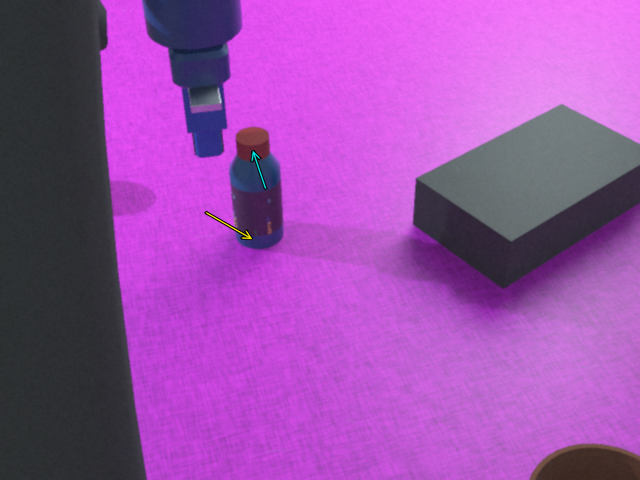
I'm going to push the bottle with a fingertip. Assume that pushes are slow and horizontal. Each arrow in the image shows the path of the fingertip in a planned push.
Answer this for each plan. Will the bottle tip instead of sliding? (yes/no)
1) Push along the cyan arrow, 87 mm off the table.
yes
